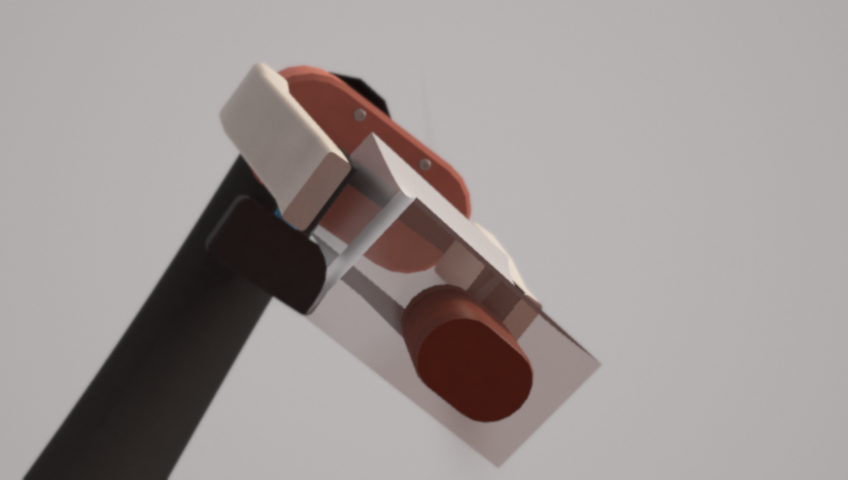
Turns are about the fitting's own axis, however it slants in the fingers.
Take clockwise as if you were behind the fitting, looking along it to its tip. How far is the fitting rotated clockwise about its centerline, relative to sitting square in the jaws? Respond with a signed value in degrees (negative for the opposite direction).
-5
